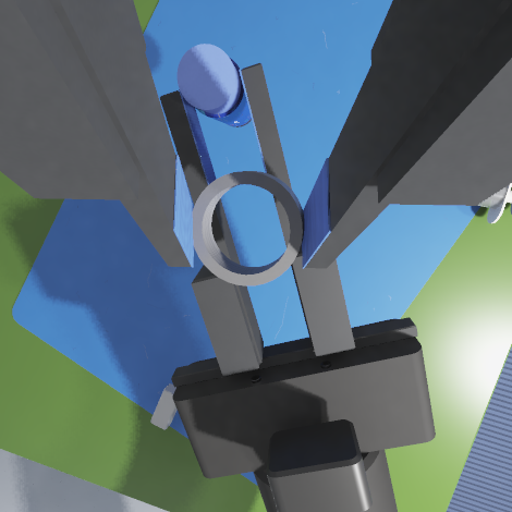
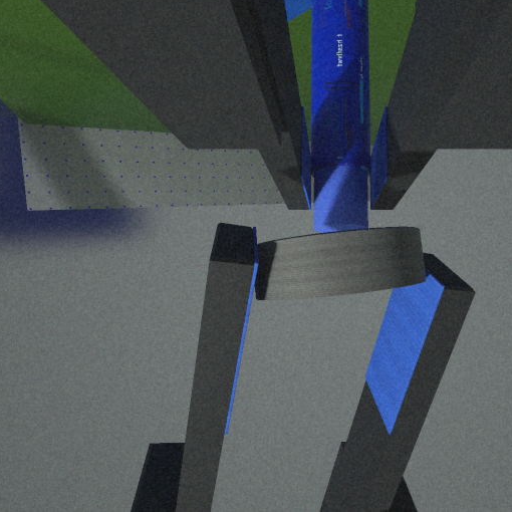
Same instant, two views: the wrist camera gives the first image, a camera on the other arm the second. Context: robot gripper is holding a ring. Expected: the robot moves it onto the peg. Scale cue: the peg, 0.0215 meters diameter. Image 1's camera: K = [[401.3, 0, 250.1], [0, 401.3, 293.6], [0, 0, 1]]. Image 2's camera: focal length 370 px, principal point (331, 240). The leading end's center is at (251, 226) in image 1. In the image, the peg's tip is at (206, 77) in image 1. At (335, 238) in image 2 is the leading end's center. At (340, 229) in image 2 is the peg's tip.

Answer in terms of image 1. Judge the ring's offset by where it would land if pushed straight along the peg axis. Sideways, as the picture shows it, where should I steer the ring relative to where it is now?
Further left
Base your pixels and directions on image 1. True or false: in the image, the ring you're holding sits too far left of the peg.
False
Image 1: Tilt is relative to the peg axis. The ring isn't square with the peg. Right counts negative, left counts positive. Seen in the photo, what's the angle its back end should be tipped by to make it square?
-7.2°
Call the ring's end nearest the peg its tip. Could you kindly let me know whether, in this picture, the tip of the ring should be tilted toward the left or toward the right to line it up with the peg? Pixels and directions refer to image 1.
The tip should be tilted toward the left.
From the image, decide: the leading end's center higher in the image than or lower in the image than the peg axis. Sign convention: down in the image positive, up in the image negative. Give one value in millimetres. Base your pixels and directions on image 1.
51.9
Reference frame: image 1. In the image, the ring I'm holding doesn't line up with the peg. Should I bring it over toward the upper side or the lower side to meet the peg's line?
upper
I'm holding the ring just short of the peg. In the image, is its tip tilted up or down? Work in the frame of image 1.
Down
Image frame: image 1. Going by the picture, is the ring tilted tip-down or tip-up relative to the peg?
tip-down
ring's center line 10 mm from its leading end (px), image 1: (246, 230)
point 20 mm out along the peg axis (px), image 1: (195, 67)
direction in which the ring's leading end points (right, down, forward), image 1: [0.20, -0.30, 0.94]
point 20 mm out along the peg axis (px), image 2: (341, 280)
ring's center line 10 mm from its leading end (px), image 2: (339, 280)
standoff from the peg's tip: 12.4 mm
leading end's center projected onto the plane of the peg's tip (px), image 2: (335, 189)
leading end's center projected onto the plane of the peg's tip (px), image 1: (253, 220)
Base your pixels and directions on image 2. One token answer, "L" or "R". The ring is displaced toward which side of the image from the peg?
L
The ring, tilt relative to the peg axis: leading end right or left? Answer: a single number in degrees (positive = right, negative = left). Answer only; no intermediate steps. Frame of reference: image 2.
-6.1
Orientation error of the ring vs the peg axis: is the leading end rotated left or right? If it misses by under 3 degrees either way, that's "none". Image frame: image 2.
left
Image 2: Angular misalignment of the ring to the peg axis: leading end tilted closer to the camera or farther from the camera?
closer
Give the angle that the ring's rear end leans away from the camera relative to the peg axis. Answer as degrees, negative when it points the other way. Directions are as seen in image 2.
4.7
